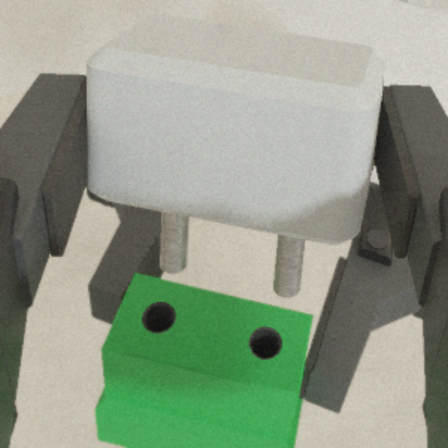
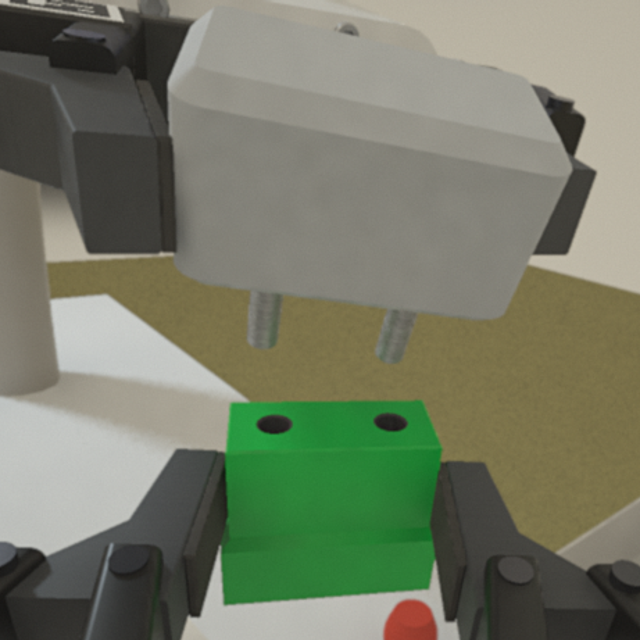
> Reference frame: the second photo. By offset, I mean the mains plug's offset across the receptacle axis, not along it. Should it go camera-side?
No.
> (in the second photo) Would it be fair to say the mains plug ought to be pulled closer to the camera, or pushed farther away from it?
pushed
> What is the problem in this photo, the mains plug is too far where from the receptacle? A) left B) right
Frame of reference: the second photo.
A
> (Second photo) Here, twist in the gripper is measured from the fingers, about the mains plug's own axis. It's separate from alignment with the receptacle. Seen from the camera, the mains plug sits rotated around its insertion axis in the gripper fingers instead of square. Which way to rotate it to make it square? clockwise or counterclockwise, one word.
counterclockwise
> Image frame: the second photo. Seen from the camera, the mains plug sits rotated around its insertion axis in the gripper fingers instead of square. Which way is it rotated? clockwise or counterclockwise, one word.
clockwise
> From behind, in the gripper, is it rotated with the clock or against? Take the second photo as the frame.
with
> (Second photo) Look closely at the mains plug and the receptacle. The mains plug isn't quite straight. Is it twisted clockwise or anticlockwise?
clockwise
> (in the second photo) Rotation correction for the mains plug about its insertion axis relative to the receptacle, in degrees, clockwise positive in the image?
-3
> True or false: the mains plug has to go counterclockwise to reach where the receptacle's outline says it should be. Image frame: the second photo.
True.
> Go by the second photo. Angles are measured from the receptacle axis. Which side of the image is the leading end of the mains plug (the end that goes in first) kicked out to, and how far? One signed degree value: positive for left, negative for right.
7°
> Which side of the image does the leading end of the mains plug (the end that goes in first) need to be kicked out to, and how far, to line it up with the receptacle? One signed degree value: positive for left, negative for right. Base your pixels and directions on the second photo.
-7°
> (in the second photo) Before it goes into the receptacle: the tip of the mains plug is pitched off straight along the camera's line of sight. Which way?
Away from the lens
